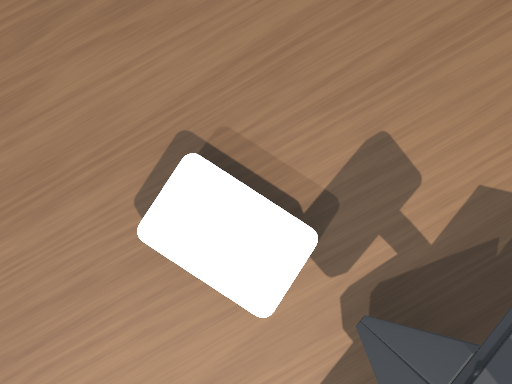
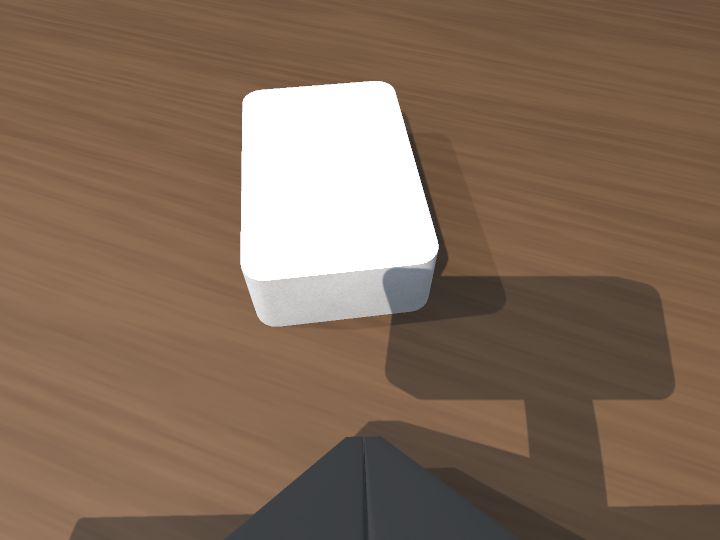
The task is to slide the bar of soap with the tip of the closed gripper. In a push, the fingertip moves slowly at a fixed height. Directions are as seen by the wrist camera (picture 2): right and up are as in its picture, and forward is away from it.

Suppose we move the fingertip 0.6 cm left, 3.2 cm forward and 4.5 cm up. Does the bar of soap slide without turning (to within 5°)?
Yes

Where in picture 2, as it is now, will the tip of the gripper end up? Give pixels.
(343, 264)

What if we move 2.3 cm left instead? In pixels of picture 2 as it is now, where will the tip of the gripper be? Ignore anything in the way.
(263, 460)

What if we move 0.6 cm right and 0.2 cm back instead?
(388, 462)

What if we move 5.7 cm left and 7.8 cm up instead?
(112, 115)

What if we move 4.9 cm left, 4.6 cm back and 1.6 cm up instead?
(0, 471)

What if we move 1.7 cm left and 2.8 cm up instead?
(290, 338)

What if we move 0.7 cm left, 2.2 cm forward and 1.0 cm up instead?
(339, 392)
